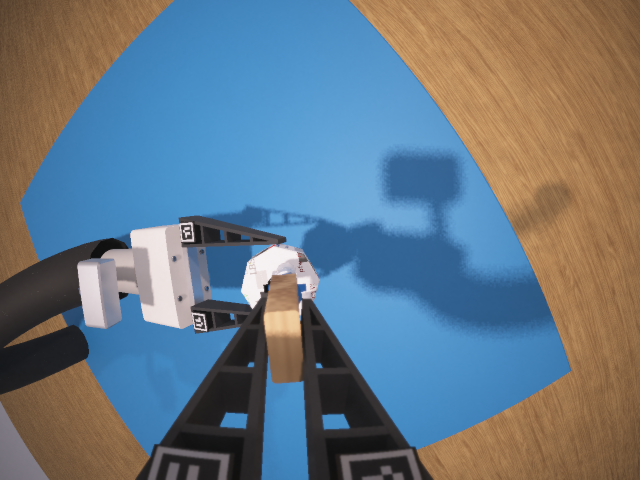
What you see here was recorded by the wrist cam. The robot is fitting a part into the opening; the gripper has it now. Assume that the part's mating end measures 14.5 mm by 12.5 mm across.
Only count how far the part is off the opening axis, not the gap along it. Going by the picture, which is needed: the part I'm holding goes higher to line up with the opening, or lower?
lower

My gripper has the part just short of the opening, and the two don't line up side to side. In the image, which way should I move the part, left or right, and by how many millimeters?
Left, 5.4 mm

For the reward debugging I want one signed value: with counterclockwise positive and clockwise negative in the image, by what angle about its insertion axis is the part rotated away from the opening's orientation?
-4°

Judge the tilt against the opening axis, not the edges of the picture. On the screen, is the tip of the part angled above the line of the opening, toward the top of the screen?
Yes
